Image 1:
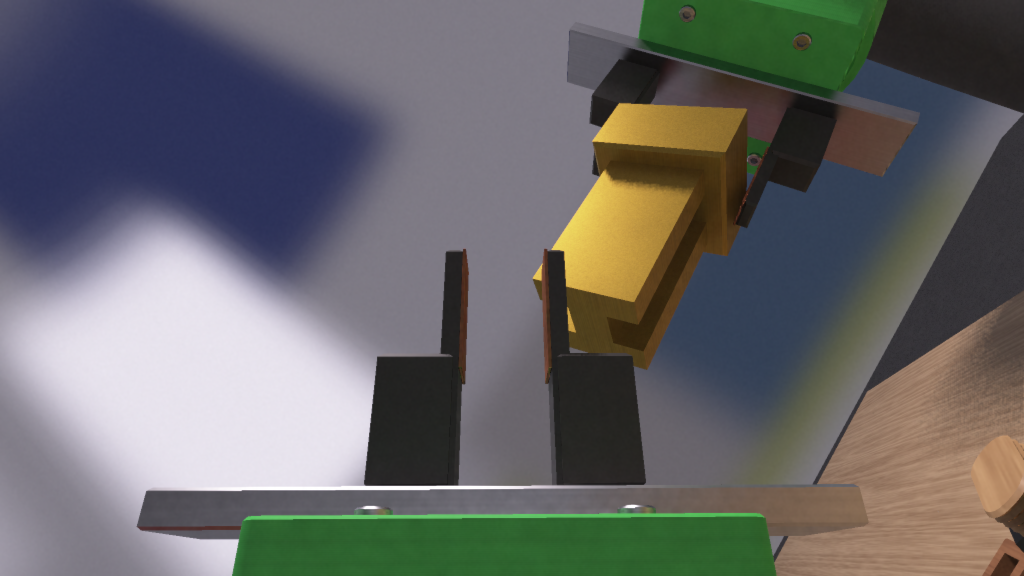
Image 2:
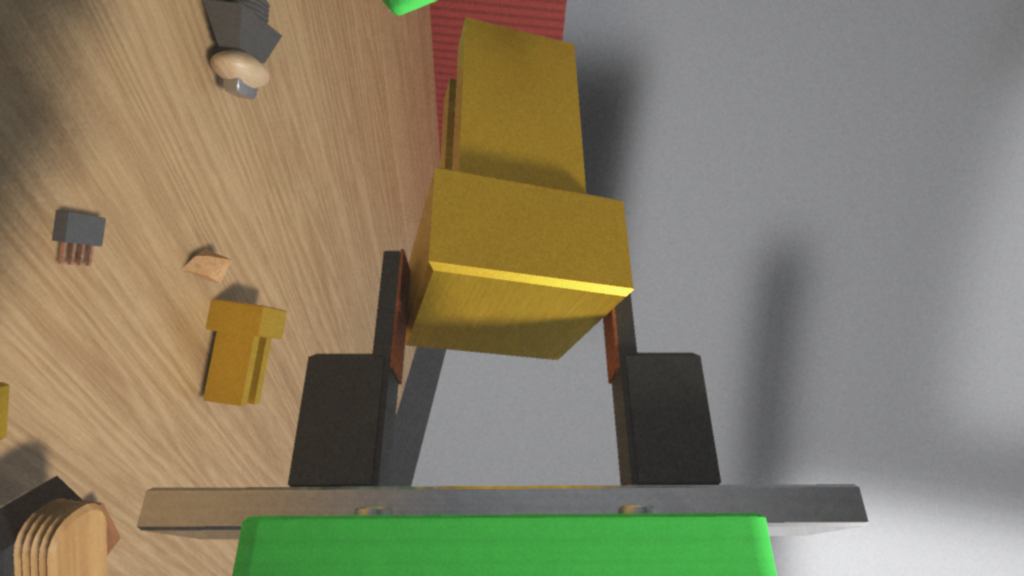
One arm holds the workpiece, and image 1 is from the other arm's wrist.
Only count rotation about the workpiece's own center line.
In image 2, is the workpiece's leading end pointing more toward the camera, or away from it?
away
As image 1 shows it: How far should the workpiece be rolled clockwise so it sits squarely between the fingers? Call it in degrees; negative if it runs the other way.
16
